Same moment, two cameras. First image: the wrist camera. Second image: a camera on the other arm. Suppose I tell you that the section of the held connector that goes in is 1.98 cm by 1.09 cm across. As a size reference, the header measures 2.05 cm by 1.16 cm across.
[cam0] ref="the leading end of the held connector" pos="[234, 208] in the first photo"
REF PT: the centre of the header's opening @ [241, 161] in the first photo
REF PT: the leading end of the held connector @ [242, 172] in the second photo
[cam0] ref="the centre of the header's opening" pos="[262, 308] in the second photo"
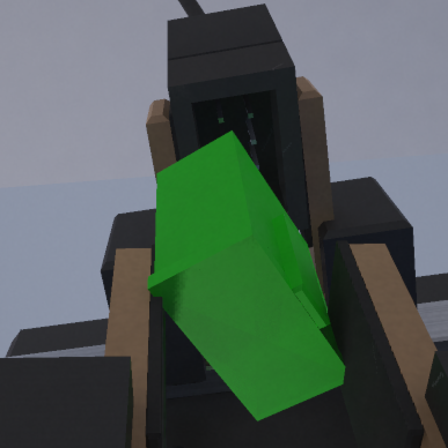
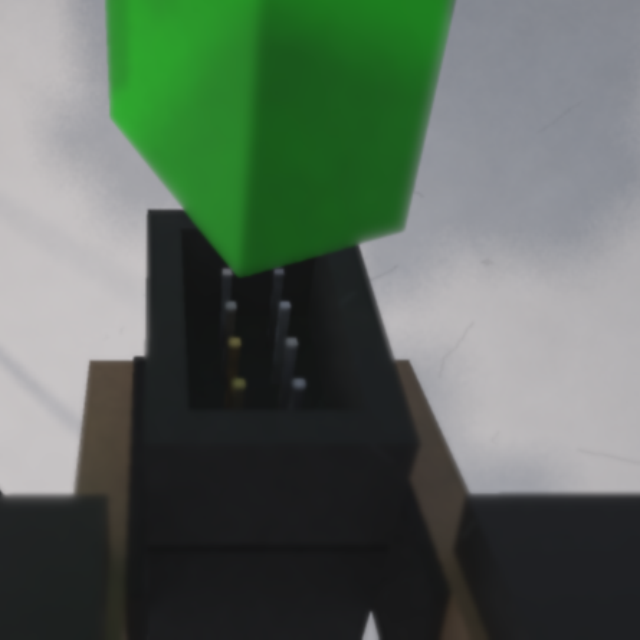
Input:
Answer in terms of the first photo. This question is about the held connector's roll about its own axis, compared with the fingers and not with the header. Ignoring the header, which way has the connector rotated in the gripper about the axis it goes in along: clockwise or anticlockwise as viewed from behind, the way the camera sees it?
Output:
anticlockwise

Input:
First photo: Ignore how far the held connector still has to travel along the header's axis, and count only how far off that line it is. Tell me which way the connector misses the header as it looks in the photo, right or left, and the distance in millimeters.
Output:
Left, 2.2 millimeters

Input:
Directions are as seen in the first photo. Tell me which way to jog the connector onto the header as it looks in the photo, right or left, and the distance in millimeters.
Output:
Right, 2.2 millimeters

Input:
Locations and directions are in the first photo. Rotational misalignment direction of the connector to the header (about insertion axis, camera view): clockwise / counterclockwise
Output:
counterclockwise

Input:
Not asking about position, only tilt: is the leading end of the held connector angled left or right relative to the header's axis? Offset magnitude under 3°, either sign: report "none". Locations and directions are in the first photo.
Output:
none

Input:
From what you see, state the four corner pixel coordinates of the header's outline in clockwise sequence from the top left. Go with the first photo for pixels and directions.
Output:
[191, 102], [275, 89], [288, 215], [211, 226]

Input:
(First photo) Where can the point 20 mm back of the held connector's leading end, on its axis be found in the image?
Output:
[250, 306]

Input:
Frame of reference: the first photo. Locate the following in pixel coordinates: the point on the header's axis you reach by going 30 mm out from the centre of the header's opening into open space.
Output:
[268, 290]

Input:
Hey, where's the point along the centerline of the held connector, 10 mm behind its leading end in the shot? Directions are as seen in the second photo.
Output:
[253, 24]

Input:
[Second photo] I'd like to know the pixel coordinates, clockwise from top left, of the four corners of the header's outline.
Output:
[180, 228], [319, 228], [366, 410], [188, 410]

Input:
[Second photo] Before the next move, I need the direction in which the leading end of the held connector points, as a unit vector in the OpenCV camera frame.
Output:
[0.00, 0.77, 0.64]

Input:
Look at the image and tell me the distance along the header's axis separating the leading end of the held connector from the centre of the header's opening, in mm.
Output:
11.9 mm

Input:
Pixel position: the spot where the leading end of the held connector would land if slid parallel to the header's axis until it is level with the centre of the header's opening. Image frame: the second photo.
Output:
[232, 310]

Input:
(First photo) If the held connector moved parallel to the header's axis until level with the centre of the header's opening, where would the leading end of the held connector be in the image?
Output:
[227, 166]

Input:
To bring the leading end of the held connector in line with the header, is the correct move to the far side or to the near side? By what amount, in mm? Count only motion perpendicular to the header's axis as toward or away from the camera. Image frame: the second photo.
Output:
Far side, 0.6 mm
